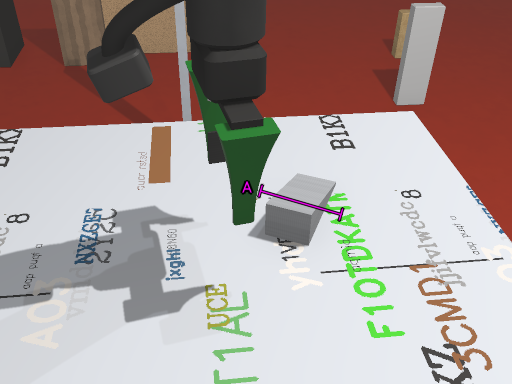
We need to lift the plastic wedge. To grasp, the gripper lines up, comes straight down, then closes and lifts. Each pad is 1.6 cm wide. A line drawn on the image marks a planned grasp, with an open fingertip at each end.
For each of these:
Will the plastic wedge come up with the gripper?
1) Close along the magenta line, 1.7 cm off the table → Yes
